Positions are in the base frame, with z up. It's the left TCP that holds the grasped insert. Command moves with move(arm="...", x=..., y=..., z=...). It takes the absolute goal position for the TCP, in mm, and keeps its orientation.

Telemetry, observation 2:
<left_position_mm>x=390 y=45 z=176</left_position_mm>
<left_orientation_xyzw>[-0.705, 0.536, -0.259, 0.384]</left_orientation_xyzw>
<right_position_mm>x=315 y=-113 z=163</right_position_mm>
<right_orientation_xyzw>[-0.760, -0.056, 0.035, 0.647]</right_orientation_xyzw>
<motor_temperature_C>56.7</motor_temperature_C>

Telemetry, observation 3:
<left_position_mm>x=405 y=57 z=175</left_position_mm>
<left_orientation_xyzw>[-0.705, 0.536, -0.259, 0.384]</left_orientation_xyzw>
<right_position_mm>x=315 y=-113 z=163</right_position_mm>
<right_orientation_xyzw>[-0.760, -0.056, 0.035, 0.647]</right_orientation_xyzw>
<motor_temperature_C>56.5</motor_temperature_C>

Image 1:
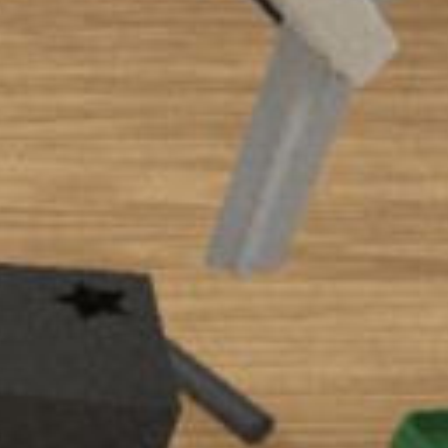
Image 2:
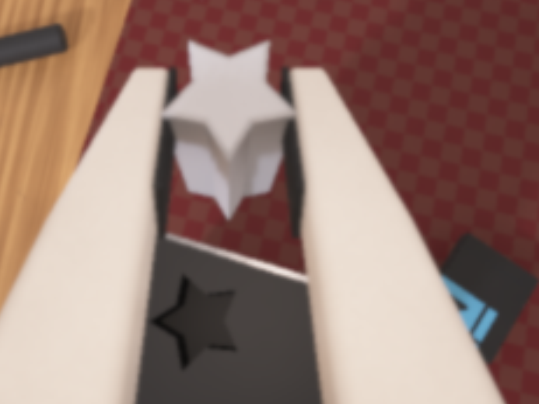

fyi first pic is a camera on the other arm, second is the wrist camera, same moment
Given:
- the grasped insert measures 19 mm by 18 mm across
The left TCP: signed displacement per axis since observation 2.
x=15 y=12 z=-1
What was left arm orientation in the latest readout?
[-0.705, 0.536, -0.259, 0.384]
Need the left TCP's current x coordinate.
405
